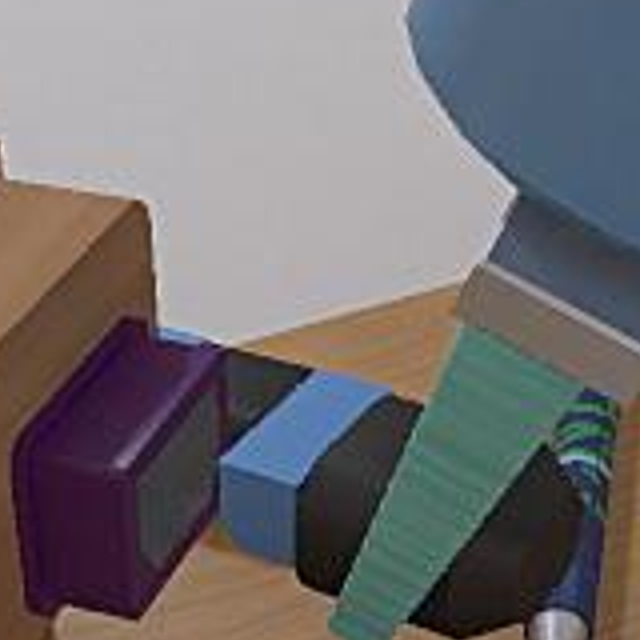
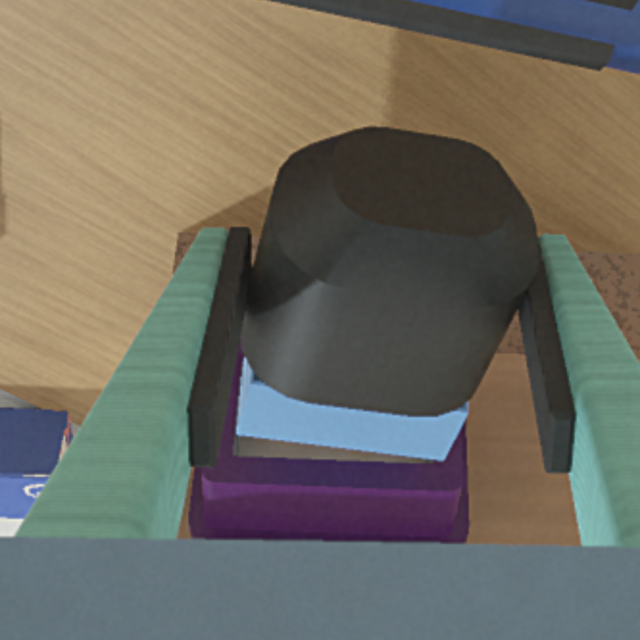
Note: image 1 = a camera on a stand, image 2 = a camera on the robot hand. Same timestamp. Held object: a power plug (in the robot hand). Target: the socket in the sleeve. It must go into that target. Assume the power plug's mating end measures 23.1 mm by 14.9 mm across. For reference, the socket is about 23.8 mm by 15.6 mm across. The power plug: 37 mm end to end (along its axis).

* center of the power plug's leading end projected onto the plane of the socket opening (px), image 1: [176, 445]
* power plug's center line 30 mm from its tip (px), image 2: [405, 225]
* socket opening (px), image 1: [180, 483]
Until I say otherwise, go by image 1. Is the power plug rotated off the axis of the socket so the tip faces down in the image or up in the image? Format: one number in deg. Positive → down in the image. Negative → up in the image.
-6
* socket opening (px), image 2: [335, 402]
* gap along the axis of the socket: 12.4 mm
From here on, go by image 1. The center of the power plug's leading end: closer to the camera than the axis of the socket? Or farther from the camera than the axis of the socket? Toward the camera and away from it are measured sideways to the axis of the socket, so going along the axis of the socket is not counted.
closer
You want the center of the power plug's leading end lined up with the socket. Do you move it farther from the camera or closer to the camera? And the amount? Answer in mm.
farther, 4.0 mm
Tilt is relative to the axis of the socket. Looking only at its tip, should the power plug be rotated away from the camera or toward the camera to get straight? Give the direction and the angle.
Toward the camera, 7°
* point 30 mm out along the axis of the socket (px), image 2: [346, 252]
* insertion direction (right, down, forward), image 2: [-0.07, 0.70, 0.71]
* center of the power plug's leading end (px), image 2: [342, 390]
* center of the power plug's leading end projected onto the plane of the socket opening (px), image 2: [338, 446]
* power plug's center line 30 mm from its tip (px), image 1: [495, 537]
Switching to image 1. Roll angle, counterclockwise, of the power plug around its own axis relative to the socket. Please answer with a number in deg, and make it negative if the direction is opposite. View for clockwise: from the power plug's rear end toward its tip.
0
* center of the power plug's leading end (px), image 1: [270, 464]
